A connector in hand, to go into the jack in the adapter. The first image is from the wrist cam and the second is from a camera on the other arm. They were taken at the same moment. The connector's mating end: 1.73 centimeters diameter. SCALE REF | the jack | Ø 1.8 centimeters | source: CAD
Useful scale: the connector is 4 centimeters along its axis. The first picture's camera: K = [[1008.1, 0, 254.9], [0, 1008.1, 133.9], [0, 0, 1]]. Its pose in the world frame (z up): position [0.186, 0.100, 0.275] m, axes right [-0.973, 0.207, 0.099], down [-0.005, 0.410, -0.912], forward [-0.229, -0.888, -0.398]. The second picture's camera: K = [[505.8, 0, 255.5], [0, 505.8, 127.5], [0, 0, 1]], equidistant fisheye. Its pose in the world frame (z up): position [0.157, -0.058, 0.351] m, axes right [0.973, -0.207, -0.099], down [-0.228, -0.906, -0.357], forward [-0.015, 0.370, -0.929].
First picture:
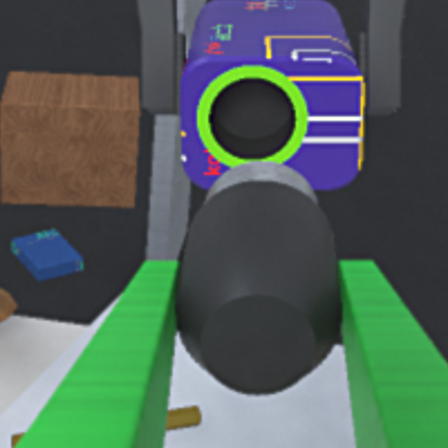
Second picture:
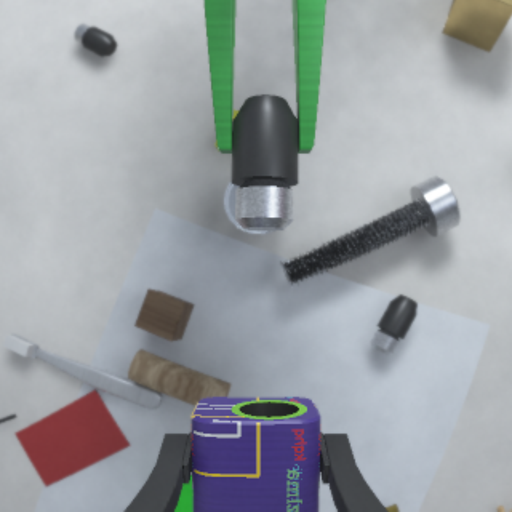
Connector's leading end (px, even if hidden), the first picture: [261, 207]
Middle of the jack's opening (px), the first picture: [252, 119]
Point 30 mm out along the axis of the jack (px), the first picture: [251, 171]
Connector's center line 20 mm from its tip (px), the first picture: [260, 267]
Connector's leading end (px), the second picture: [264, 229]
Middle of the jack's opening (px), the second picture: [269, 409]
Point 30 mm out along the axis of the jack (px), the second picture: [269, 313]
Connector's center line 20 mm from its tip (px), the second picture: [265, 163]
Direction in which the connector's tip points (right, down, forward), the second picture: [-0.02, 0.96, -0.29]
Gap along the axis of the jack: 55.5 mm
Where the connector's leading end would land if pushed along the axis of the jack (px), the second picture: [264, 412]
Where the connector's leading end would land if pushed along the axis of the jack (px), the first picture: [260, 101]
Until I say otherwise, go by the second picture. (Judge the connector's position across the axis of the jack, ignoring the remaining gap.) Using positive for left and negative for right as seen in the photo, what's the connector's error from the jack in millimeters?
+1.5 mm
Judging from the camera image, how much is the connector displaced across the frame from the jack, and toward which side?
1.5 mm toward the left
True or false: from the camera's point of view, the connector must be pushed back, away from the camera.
True
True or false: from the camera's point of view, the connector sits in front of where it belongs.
True
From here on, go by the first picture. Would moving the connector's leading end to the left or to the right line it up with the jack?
Left
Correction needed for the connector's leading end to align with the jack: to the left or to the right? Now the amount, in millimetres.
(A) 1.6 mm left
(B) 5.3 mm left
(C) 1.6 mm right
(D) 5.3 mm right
A
